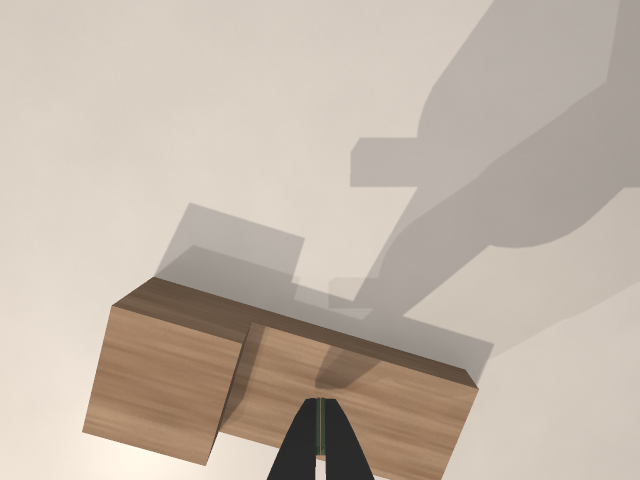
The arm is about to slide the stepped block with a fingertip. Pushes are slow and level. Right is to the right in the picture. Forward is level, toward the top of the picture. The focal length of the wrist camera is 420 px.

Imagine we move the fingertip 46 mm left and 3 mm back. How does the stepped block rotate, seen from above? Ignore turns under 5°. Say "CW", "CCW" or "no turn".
no turn

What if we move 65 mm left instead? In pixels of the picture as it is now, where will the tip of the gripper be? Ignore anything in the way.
[159, 401]

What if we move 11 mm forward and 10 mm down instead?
[321, 364]
